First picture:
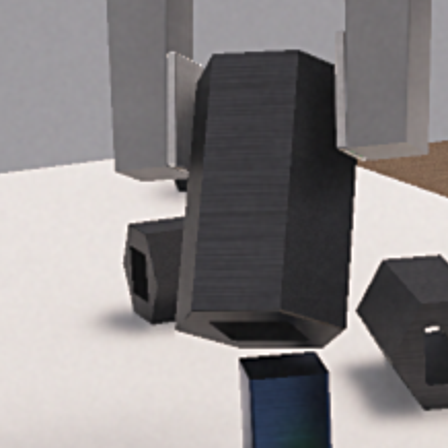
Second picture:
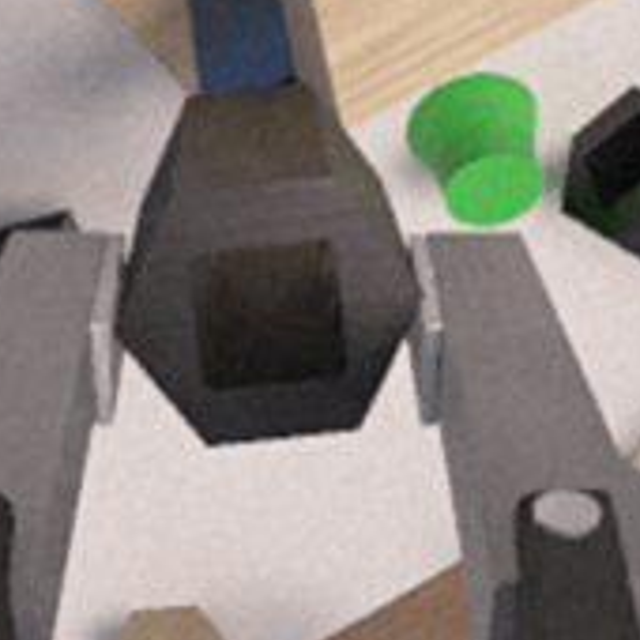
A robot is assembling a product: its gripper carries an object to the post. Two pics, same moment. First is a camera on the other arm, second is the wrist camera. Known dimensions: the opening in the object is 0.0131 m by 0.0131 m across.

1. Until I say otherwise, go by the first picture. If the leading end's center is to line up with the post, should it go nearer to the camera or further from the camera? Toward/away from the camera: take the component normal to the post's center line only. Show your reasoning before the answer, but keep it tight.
The first picture: leading end at x=259, y=331, post at x=283, y=365
The second picture: leading end at x=260, y=191, post at x=274, y=130
Let g be the gap along the axis, d the offset away from the first picture's camera, and s the offset to the right in the first picture
s ≈ -3.5 mm
In the first picture it looks 5.4 mm out along the axis: 0.96 g + 0.3 d = 5.4
In the second picture it looks 6.5 mm out along the axis: 0.69 g - 0.7 d - 0.19 s = 6.5
Solving: g = 6.3 mm, d = -2.1 mm
Answer: Further
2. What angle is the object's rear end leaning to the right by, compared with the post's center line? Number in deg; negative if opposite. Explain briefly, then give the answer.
Leading end at x=259, y=331
30 mm back along its center line: x=273, y=147
If it were straight, that would be at x=250, y=139
The difference has a component of 22.7 px to the right
At about 6.45 px/mm, that's 22.7 / 6.45 = 3.5 mm
Its rear end leans asin(3.5 / 30) = 7° that way, so its leading end points to the left
Answer: 7
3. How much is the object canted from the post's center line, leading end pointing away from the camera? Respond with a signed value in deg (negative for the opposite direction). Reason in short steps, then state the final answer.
If it were straight, the object would be seen about 74° from end-on
It's seen about 103° from end-on
Its rear end leans 103 - 74 = 29° further from the camera, so its leading end points nearer to the camera
Answer: -29
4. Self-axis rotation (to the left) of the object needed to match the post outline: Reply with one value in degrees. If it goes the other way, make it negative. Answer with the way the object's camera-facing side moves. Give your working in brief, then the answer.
Across its leading end, its midline runs from x=179, y=331 to x=341, y=330
Matched to the post, that would run from x=175, y=321 to x=342, y=340
So it's rolled about 27° to the left
Answer: -27
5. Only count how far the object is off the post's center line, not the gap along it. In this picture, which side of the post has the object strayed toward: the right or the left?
It has strayed toward the left.
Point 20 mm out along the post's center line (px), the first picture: x=277, y=240
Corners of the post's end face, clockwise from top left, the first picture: x=237, y=357, x=315, y=350, x=330, y=373, x=249, y=380
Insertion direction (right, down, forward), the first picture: [0.05, 0.97, 0.25]
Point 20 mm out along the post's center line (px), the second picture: x=297, y=257
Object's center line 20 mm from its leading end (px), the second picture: x=263, y=243
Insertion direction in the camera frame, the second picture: [-0.12, -0.67, 0.73]
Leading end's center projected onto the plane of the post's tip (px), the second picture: x=254, y=152
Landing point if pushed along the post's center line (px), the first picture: x=261, y=370
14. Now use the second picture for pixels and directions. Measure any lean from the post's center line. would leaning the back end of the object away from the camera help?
yes
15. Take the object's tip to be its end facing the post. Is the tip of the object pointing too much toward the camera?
No
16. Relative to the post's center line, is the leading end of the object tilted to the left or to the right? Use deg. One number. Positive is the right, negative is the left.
1
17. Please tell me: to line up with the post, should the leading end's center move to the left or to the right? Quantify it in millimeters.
Right, 2.8 mm
